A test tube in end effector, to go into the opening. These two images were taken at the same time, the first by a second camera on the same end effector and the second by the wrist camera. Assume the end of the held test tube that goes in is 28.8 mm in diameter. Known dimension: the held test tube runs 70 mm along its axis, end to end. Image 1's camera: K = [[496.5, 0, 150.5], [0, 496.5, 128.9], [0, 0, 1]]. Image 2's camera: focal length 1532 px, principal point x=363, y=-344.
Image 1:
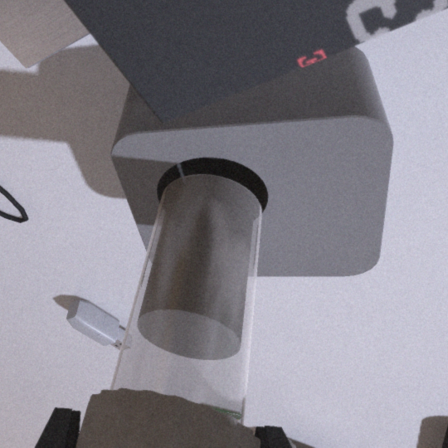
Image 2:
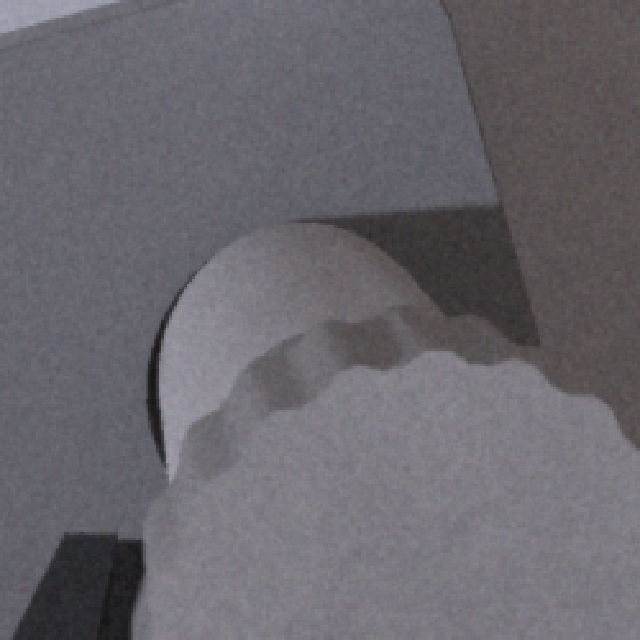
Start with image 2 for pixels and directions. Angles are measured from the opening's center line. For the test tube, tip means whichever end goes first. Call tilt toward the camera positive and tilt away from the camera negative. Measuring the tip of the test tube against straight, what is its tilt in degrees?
-2°
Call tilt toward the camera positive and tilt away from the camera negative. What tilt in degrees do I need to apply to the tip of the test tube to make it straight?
+2°
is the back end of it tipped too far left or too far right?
right
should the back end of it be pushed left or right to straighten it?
left
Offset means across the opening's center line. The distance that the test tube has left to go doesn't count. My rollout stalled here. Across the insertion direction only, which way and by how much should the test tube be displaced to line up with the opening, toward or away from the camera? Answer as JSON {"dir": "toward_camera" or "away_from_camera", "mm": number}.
{"dir": "away_from_camera", "mm": 2}
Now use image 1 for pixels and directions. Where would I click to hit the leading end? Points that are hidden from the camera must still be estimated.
x=211, y=205
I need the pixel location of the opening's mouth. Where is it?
x=211, y=196
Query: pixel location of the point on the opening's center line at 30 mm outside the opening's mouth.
x=205, y=290
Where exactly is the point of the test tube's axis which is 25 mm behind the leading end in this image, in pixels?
x=197, y=282
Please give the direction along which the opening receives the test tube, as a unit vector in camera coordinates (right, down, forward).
[0.14, -0.66, 0.74]
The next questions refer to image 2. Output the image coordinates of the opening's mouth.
x=299, y=384
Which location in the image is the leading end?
x=297, y=366
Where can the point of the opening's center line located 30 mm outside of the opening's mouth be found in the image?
x=311, y=496
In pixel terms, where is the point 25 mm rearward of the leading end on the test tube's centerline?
x=331, y=440
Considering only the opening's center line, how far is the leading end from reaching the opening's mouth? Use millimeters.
1 mm
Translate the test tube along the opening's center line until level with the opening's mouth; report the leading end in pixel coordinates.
x=296, y=362
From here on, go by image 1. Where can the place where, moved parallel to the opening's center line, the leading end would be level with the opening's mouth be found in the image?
x=211, y=201
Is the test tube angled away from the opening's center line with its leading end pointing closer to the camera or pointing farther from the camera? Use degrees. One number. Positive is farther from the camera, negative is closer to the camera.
-2
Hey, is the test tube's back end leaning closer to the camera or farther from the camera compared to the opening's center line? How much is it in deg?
2° farther
